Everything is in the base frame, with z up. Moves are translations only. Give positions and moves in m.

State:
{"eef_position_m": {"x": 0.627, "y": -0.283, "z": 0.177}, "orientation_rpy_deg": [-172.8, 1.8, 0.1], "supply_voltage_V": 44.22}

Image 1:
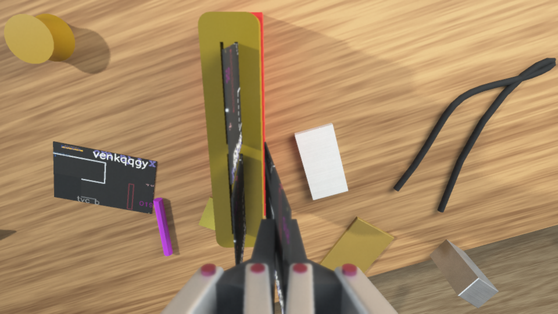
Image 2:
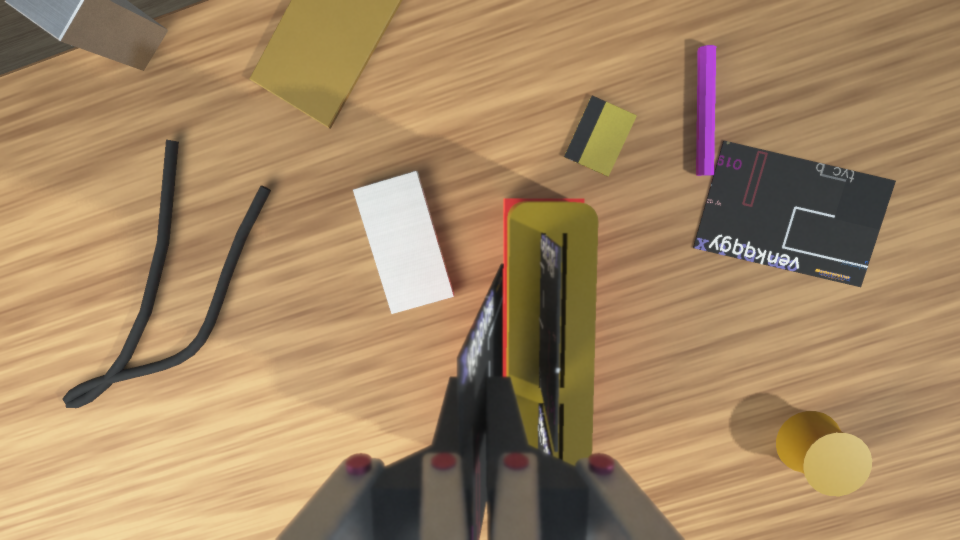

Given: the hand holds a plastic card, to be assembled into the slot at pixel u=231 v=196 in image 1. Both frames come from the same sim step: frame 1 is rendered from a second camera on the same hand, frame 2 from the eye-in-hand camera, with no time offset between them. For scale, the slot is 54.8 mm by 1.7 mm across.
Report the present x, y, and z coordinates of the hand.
{"x": 0.627, "y": -0.283, "z": 0.177}

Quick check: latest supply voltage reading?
44.22 V

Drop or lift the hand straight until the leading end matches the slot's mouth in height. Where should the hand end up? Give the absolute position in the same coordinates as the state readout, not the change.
{"x": 0.627, "y": -0.283, "z": 0.171}
